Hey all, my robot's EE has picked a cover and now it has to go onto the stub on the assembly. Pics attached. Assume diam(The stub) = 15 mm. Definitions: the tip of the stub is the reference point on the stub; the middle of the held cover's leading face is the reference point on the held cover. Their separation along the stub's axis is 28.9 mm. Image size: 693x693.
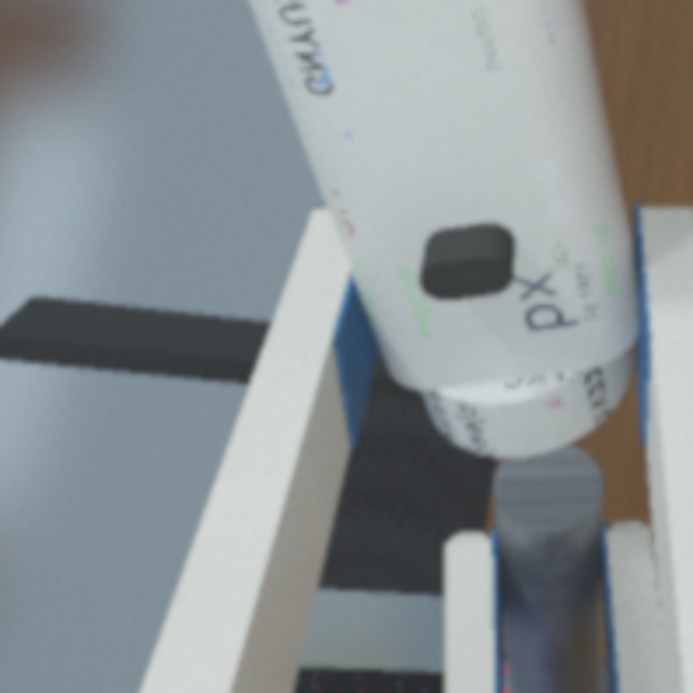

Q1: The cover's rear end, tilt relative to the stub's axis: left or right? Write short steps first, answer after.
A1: Leading end at x=529, y=372
30 mm back along its center line: x=471, y=166
If it were straight, that would be at x=521, y=163
The difference has a component of 50.4 px left
At about 9.71 px/mm, that's 50.4 / 9.71 = 5.2 mm
Its rear end leans asin(5.2 / 30) = 10° that way, so its leading end points right
Answer: Left

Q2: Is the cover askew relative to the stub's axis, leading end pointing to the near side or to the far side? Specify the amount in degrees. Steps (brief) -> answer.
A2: If it were straight, the cover would be seen about 44° from end-on
It's seen about 45° from end-on
Its rear end leans 45 - 44 = 1° to the far side, so its leading end points to the near side
Answer: Near side, 1°

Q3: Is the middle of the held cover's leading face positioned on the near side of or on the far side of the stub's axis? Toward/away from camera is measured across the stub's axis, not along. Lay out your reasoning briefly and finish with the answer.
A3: Leading end at x=529, y=372, stub at x=547, y=484
Gap along the axis ≈ 28.9 mm
Pushed straight on, it lands at x=535, y=530
Its miss has a component of 44.9 px to the near side
Scale that way ≈ 6.38 px/mm
Offset = 44.9 / 6.38 = 7.0 mm
Answer: Near side

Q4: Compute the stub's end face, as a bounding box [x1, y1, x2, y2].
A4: [494, 441, 602, 532]

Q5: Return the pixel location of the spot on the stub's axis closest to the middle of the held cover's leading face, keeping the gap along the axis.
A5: x=543, y=329
